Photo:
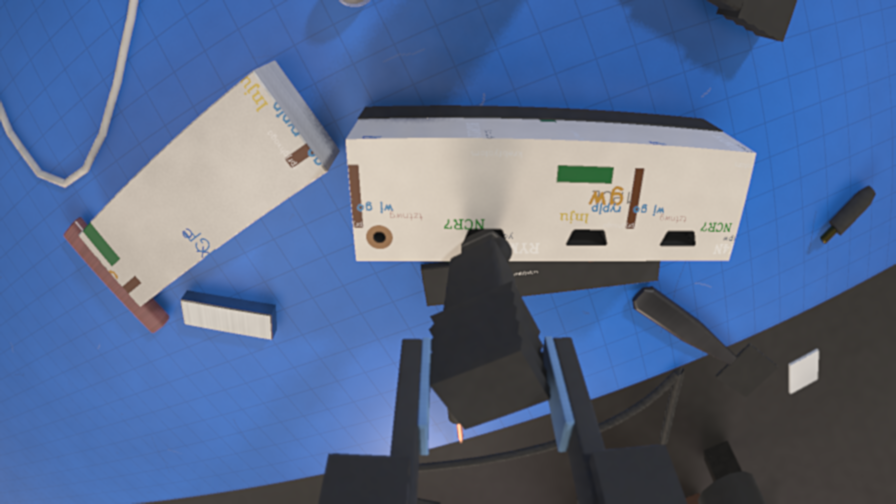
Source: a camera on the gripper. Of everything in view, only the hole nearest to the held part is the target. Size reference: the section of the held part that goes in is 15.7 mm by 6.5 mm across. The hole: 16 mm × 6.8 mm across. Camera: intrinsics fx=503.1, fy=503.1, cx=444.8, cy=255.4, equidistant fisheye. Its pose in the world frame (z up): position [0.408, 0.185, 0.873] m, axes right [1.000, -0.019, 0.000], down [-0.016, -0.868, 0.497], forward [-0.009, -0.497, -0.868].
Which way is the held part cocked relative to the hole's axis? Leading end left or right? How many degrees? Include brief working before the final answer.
Leading end at (479, 237)
50 mm back along its center line: (486, 324)
If it were straight, that would be at (490, 324)
The difference has a component of 4.3 px left
At about 3.74 px/mm, that's 4.3 / 3.74 = 1.1 mm
Its back end leans asin(1.1 / 50) = 1° that way, so its leading end points right
So: 1° right

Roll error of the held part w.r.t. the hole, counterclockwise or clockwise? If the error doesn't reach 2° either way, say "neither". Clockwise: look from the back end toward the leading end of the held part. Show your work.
Across its leading end, its midline runs from (466, 243) to (492, 231)
Matched to the hole, that would run from (464, 237) to (494, 237)
So it's rolled about 28° counterclockwise
So: Counterclockwise

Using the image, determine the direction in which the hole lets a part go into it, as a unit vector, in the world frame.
[0.00, 0.00, -1.00]

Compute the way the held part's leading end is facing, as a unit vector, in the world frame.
[0.02, 0.00, -1.00]

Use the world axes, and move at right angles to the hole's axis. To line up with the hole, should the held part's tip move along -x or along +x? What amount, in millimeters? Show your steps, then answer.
Move right ≈ 2.0 mm, along [0.99, 0.14, 0.00]
Move farther from the camera ≈ 0.3 mm, along [0.14, -0.99, 0.00]
x: 2.0 × 0.99 + 0.3 × 0.14 = 2.0 mm
So: 2.0 mm +x
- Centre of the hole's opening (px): (485, 237)
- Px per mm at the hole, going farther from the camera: 2.5

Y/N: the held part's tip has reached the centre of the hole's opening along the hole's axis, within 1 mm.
Yes
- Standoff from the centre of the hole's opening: 0.3 mm
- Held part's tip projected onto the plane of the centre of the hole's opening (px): (479, 237)
